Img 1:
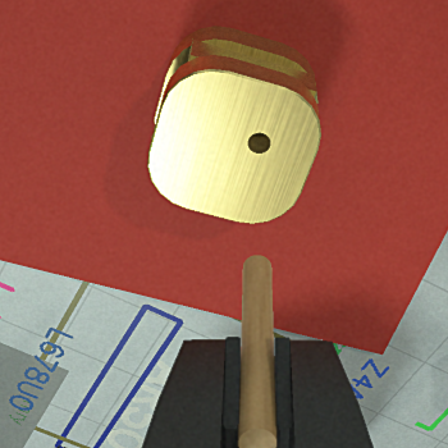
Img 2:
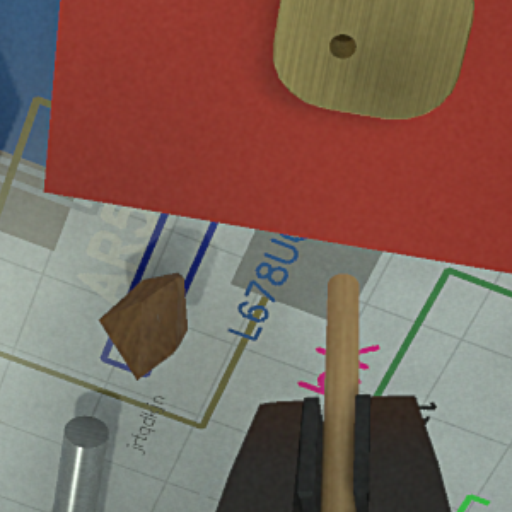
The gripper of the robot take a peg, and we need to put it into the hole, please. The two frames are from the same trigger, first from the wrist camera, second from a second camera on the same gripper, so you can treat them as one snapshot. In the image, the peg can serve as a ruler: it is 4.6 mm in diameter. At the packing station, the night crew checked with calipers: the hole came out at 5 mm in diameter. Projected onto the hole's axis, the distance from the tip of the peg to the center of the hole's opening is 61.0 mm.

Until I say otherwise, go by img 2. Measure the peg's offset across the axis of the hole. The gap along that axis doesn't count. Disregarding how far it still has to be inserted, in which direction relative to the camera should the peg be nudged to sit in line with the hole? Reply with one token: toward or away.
toward
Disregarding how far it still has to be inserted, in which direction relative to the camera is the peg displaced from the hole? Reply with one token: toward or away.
away
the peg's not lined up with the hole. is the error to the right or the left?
to the right
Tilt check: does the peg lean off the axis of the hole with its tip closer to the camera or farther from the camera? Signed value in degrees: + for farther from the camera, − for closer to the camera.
-6.7
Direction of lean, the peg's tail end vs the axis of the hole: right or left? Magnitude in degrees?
right, 0.7°
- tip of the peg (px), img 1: (257, 267)
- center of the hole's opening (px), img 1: (259, 143)
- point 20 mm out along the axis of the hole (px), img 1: (258, 190)
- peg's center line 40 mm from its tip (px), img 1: (257, 422)
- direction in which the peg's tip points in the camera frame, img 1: [0.02, -0.53, 0.84]
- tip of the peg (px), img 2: (343, 285)
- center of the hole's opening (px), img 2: (342, 46)
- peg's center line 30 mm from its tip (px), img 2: (340, 449)
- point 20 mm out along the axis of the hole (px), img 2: (340, 95)
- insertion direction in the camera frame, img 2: [0.09, -0.43, 0.90]
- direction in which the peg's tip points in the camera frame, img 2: [0.08, -0.54, 0.84]
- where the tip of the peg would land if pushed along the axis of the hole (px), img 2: (349, 95)
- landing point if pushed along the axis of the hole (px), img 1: (258, 99)
